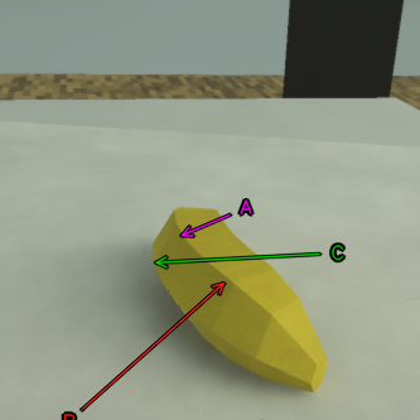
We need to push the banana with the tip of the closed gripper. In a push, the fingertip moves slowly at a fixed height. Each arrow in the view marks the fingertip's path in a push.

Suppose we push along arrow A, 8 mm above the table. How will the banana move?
It slides, and turns counterclockwise by about 10° (seen from above).
